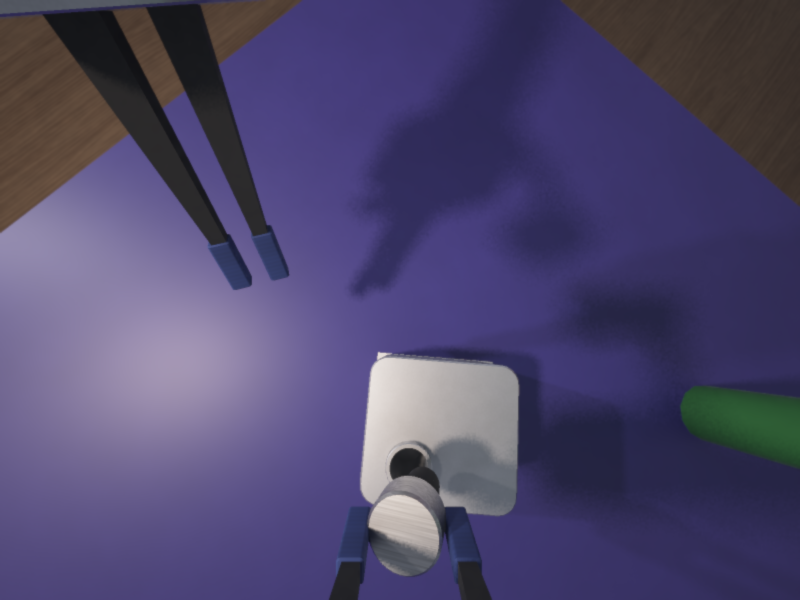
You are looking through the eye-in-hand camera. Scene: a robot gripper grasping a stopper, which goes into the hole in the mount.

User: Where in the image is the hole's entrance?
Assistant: (408, 468)
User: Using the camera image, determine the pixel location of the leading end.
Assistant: (423, 483)
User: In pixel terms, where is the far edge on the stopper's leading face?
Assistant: (425, 501)
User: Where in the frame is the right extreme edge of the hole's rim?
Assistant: (428, 465)
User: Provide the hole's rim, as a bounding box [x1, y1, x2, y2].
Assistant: [389, 447, 428, 489]
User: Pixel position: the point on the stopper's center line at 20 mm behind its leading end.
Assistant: (414, 505)
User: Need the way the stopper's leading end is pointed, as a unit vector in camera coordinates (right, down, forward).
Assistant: [0.26, 0.14, 0.96]
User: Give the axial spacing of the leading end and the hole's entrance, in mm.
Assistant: 12.7
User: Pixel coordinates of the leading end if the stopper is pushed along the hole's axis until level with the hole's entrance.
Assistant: (421, 472)
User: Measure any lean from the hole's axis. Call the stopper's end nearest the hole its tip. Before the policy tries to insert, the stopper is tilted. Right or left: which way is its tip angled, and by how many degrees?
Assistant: Right, 15 degrees
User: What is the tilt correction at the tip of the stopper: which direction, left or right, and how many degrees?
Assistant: Left, 15°
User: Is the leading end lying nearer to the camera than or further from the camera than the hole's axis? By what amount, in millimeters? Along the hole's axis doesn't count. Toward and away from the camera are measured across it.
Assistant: 2.8 mm further
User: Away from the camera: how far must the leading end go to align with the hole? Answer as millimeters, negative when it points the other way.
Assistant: -2.8
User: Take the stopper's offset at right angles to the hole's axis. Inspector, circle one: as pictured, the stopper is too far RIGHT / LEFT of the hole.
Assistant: Right
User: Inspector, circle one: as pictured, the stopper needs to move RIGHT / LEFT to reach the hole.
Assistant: Left
